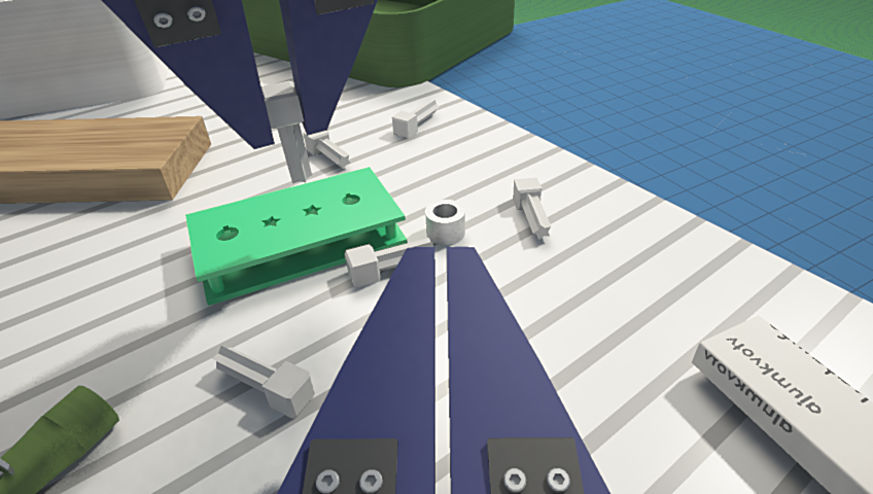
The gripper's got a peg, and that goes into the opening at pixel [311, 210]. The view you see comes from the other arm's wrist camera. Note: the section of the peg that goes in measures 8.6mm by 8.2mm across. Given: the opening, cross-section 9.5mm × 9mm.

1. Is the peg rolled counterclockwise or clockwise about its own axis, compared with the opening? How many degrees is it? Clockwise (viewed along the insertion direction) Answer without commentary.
Clockwise, 4.6°
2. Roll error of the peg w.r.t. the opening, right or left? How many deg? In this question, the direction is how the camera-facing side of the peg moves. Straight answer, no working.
Left, 4.6°
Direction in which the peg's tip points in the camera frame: [0.05, 0.74, 0.67]
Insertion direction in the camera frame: [0.03, 0.78, 0.63]
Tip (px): [300, 177]
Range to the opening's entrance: 25.0 cm
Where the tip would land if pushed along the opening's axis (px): [313, 235]
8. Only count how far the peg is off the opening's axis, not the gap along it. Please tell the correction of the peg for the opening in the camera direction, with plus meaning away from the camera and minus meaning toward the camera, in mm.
+19.1 mm
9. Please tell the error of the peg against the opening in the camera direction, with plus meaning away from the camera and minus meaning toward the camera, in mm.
-19.1 mm
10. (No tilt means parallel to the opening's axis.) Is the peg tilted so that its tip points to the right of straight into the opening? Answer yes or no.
yes
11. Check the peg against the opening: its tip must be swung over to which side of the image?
Left
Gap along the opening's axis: 28.7 mm
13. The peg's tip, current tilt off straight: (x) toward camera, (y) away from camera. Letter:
y
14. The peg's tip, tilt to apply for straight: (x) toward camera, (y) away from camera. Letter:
x
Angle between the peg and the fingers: 21.0°
